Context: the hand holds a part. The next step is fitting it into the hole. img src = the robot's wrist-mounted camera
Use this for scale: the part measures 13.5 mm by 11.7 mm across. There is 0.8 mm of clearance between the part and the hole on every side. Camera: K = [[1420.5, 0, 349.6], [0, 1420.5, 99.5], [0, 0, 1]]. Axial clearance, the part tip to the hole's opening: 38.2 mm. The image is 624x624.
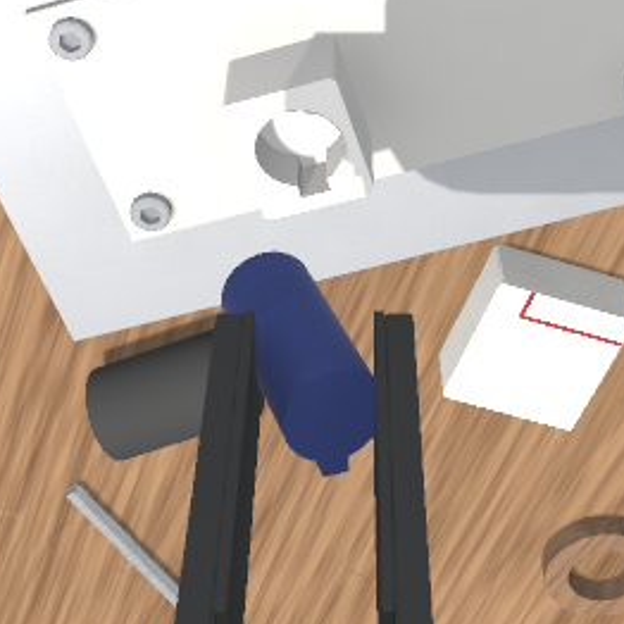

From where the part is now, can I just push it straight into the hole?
No. Swing the part's tail end 18° to the left and 9° away from the viewer, pivoting on its leading end. Roll it 17° anticlockwise, as seen from its tail end. Move the part 3.5 mm to the right and 3.7 mm away from the viewer. Then guide it straight in.
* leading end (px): (266, 293)
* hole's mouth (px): (299, 151)
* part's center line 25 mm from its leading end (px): (329, 407)
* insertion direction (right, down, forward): [-0.01, -0.51, 0.86]
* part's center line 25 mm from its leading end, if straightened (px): (258, 438)
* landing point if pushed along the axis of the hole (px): (276, 129)
